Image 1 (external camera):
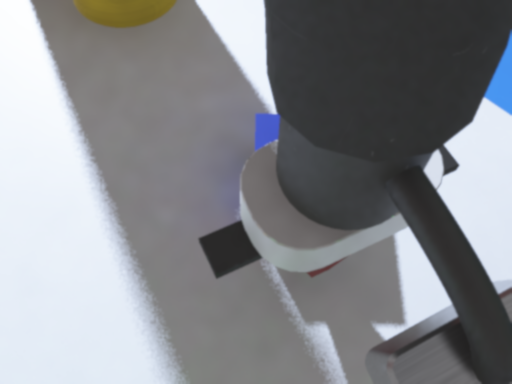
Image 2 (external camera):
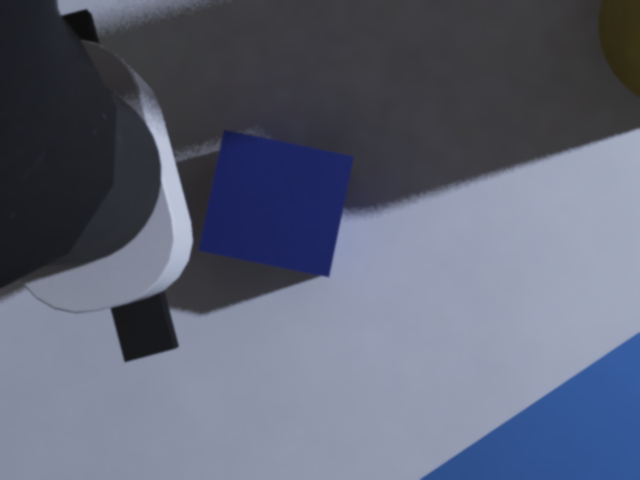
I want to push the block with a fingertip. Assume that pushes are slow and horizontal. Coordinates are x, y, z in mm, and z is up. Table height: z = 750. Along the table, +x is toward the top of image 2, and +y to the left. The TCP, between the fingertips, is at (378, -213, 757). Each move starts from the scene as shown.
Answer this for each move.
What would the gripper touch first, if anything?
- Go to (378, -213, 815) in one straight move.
Nothing
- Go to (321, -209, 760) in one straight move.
Nothing
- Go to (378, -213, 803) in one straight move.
Nothing
